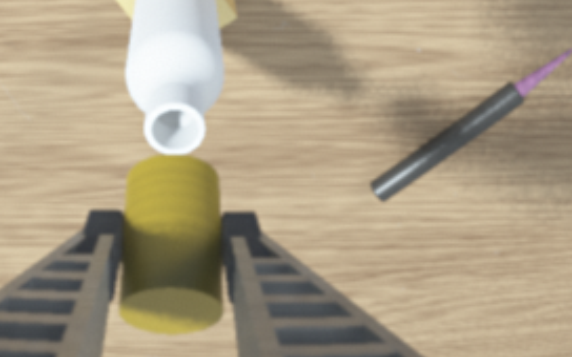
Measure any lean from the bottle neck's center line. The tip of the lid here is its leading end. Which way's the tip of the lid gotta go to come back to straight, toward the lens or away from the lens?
Away
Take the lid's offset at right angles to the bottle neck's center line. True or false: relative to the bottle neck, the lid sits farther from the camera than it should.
False
